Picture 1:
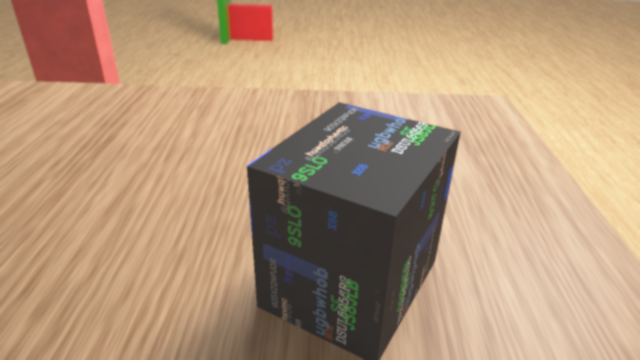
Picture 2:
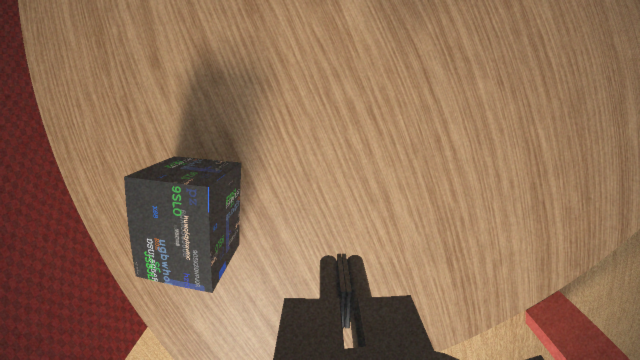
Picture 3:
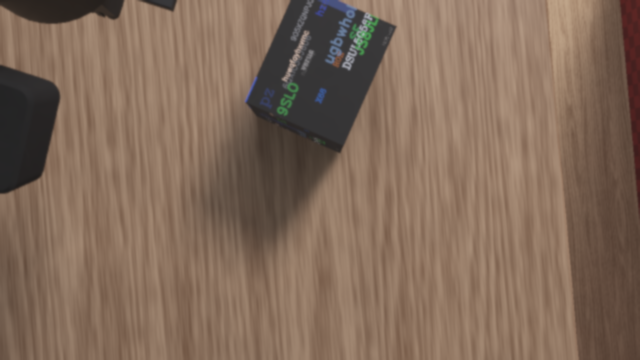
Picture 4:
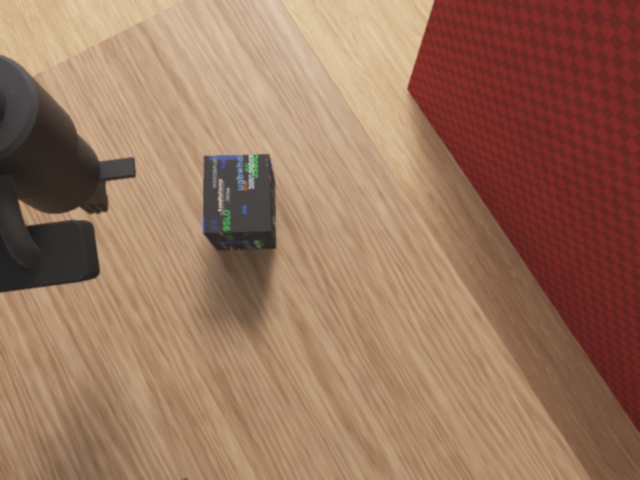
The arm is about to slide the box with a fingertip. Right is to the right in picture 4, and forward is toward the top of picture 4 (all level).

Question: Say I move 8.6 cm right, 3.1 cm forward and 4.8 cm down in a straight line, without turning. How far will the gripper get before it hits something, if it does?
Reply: All the way
